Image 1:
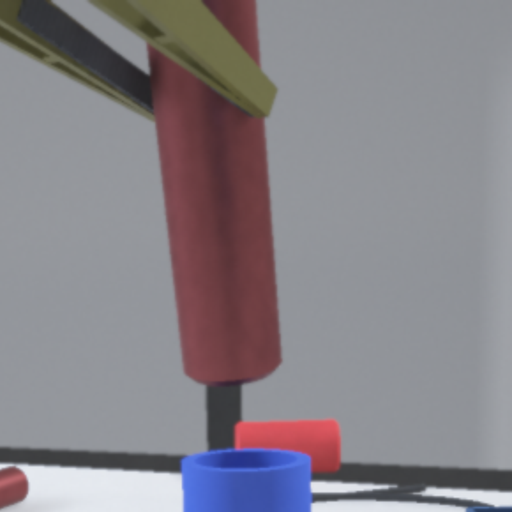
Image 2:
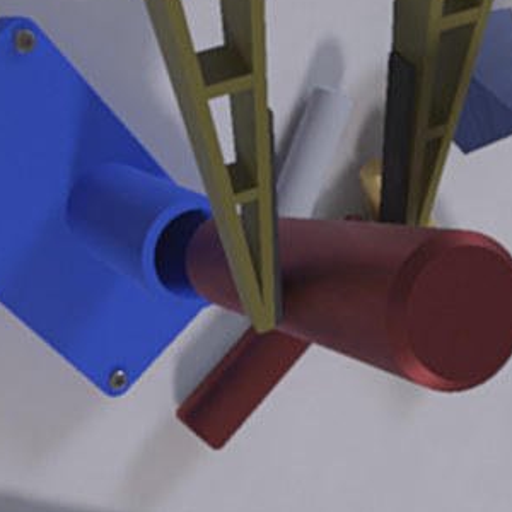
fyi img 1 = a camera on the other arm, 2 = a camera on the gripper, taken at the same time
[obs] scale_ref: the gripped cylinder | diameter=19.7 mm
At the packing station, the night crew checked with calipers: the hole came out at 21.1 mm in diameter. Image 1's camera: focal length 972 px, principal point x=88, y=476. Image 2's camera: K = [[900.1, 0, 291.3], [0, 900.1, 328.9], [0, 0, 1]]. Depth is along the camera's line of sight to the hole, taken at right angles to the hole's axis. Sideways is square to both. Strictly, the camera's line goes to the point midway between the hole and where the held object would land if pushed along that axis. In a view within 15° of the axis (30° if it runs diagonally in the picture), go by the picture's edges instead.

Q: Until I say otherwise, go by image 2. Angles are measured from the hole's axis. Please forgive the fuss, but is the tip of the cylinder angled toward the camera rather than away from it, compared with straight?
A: No

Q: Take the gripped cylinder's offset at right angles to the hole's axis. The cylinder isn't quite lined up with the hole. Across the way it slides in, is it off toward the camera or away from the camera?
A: toward

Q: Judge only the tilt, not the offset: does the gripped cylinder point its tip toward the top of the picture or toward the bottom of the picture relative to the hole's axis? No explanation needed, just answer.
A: Down

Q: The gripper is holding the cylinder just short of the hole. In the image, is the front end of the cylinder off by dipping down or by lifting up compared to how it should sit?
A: down

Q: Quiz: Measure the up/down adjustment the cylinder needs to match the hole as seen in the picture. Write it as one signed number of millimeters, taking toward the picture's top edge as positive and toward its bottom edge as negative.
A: -2.2 mm

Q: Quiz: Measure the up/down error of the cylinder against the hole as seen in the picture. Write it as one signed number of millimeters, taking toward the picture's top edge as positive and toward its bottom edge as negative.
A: +2.2 mm
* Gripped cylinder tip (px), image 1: x=233, y=373
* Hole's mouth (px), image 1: x=245, y=459
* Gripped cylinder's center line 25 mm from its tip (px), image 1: x=221, y=248
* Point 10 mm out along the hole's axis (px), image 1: x=244, y=411
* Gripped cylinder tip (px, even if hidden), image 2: x=229, y=259
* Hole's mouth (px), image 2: x=196, y=254
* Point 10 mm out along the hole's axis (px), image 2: x=216, y=264
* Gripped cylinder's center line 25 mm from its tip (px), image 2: x=271, y=269
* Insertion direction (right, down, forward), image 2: [-0.51, -0.29, 0.81]
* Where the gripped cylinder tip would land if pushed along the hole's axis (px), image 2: x=192, y=241
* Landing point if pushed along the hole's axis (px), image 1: x=234, y=461

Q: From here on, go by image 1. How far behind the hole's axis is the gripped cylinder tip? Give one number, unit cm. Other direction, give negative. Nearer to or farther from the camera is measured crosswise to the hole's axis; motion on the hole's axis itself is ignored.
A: -0.24

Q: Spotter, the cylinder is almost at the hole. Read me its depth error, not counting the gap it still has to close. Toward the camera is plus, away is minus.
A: +2.4 mm
